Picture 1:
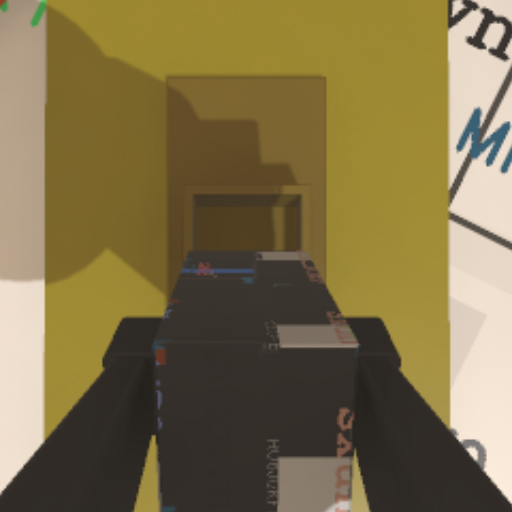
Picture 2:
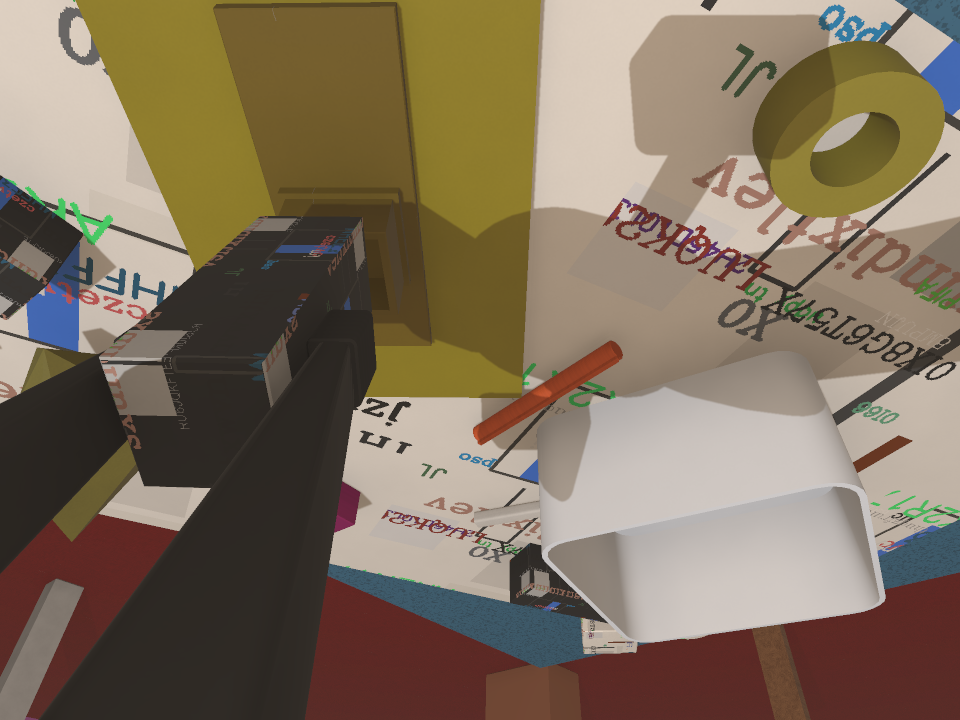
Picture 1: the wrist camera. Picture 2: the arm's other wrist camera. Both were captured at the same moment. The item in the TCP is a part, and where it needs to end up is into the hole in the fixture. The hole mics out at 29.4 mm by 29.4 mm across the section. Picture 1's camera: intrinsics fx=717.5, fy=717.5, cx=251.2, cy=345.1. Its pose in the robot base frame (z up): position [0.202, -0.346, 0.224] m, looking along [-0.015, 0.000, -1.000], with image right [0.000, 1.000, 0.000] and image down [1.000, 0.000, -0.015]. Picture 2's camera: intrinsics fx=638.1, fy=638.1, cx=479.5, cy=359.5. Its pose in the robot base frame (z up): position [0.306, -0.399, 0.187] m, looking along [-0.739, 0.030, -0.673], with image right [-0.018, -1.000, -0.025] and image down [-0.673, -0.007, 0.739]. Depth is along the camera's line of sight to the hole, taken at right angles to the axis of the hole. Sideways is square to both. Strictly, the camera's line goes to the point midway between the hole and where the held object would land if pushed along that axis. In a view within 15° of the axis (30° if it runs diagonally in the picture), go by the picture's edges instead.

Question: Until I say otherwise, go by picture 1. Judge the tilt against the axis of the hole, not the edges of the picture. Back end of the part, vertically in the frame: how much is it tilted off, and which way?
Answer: 18°, down

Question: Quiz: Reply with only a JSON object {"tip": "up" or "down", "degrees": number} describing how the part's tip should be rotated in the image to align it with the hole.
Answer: {"tip": "down", "degrees": 18}

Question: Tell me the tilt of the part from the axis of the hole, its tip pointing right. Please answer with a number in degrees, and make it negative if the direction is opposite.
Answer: -1

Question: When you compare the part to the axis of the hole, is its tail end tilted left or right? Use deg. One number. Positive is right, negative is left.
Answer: 1

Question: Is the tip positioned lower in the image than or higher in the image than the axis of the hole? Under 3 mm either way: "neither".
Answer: lower

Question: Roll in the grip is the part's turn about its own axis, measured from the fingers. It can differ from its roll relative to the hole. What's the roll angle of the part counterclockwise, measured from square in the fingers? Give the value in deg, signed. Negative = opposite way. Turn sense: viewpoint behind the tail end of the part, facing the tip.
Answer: 0
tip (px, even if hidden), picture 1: (247, 307)
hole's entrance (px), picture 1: (247, 247)
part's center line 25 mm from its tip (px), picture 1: (249, 334)
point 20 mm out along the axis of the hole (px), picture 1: (246, 235)
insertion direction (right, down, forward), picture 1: [0.00, 0.01, 1.00]
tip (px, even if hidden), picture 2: (318, 264)
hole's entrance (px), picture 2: (338, 276)
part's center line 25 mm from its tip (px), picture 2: (292, 300)
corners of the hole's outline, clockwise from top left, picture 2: (282, 239), (377, 239), (389, 310), (303, 309)
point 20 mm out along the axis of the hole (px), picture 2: (327, 319)
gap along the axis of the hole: 14.8 mm
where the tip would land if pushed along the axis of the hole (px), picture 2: (328, 233)
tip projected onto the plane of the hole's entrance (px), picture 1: (247, 310)

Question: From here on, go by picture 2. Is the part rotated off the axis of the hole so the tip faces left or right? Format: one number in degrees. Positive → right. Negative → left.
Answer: 8

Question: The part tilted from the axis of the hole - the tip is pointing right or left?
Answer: right
